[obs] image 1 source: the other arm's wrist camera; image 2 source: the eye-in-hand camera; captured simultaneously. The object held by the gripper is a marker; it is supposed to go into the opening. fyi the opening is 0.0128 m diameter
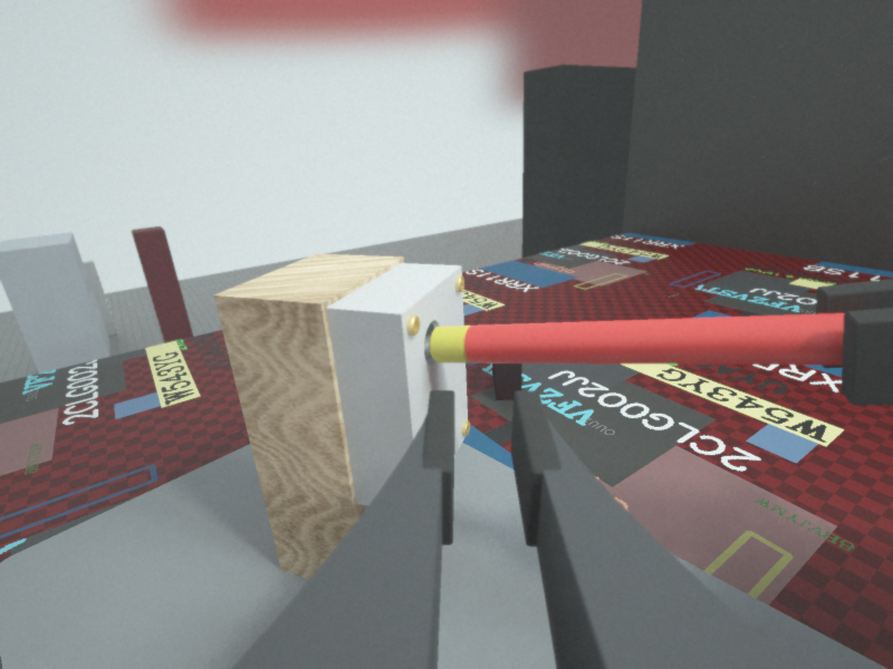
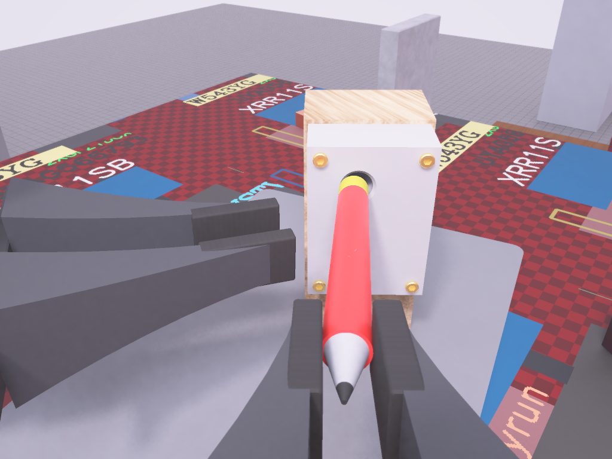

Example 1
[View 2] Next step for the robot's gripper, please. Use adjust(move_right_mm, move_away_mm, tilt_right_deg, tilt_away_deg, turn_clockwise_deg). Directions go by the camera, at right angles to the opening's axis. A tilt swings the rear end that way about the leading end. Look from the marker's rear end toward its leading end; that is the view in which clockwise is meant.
adjust(1.9, 0.7, 3, 9, 0)
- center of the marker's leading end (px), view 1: [436, 344]
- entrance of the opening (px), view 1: [432, 342]
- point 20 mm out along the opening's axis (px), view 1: [489, 348]
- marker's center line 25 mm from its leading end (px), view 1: [507, 343]
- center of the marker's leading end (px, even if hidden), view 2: [353, 188]
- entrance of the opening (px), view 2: [357, 187]
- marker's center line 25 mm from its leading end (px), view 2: [352, 210]
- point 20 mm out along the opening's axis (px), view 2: [360, 211]
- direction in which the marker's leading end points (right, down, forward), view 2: [0.09, -0.40, 0.91]
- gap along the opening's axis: 2 mm
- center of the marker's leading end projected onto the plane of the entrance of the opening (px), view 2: [353, 186]
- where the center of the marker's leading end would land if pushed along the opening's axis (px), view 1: [430, 344]

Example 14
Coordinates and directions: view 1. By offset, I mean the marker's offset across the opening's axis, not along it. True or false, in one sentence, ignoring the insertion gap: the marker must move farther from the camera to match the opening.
True, it must move farther from the camera.

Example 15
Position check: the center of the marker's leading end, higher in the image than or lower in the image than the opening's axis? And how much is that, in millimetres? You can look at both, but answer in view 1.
0 mm
